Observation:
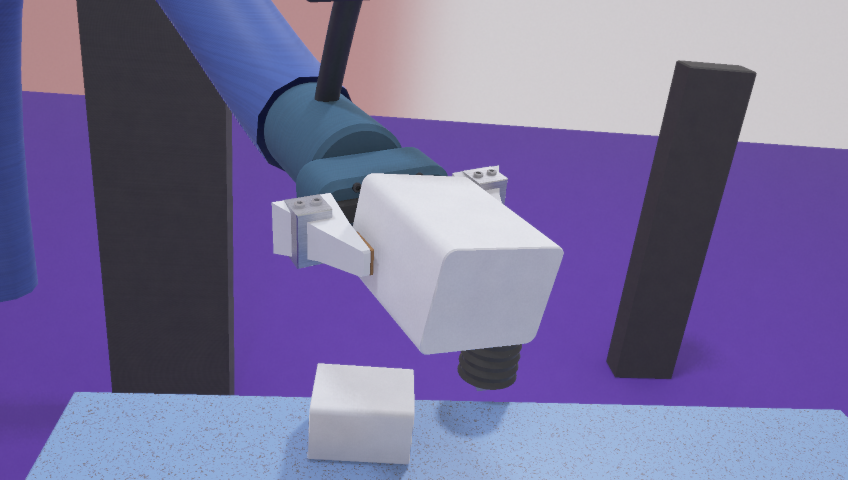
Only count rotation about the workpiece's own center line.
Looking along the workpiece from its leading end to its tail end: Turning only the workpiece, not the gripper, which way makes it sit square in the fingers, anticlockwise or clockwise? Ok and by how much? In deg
anticlockwise, 10.9°
